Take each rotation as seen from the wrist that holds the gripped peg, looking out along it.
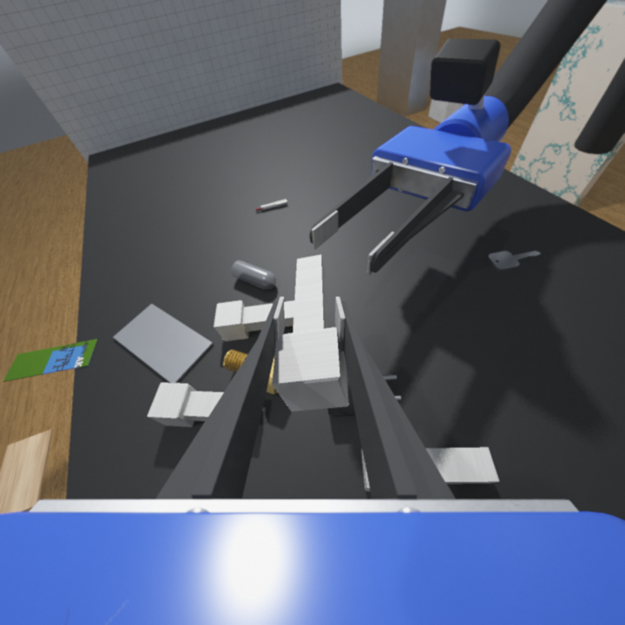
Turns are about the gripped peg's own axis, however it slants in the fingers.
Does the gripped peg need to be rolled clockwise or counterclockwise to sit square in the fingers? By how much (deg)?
Clockwise, 13 degrees
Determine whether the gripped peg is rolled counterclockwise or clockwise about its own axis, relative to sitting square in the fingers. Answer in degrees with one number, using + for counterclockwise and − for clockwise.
13
